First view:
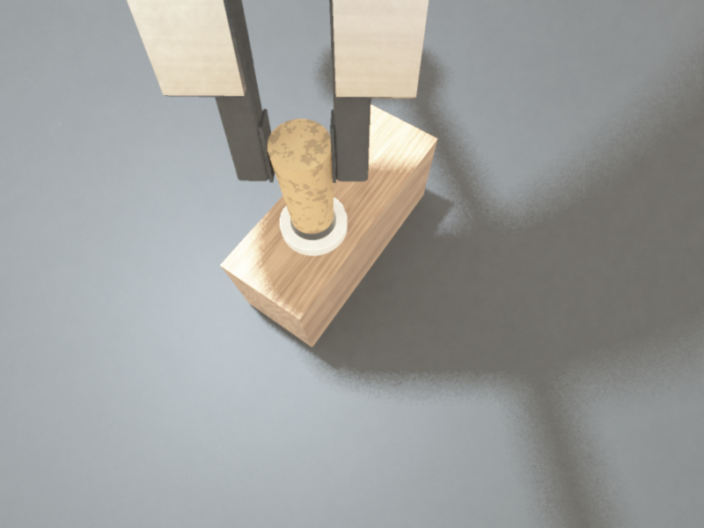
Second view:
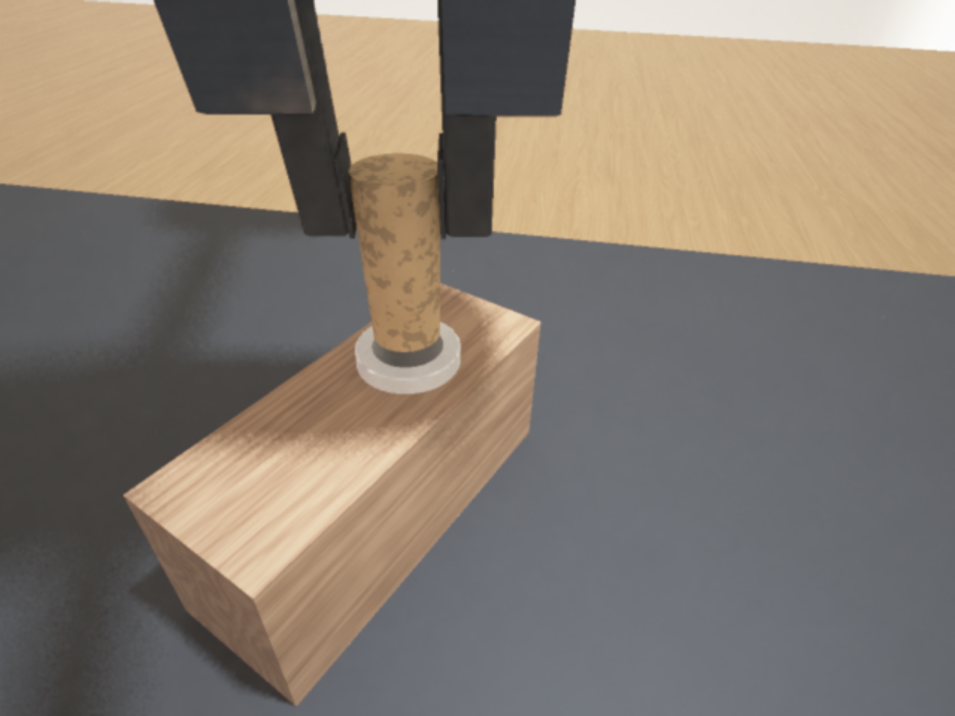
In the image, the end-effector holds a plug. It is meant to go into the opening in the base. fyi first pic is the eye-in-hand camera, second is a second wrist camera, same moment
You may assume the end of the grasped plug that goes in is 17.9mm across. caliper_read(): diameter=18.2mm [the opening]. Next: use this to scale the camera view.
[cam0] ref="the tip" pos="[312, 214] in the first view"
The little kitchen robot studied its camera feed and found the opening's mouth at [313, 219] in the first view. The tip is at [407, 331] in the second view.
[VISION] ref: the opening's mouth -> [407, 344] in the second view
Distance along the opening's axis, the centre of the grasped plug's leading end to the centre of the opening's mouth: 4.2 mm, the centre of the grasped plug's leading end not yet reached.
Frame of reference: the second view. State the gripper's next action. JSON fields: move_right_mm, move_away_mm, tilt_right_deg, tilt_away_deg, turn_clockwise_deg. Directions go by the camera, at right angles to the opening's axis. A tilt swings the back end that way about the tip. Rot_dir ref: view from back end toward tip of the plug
{"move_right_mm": 0.0, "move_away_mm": 0.0, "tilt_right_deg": 1, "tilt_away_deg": -1, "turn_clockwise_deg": 0}
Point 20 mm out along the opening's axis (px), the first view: [307, 191]
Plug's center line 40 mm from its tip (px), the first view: [300, 147]
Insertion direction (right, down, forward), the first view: [0.00, 0.41, 0.91]
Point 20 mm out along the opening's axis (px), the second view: [403, 277]
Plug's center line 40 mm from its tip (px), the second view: [395, 175]
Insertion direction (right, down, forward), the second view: [-0.02, 0.78, 0.63]
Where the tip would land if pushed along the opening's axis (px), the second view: [408, 344]
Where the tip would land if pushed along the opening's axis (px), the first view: [313, 220]
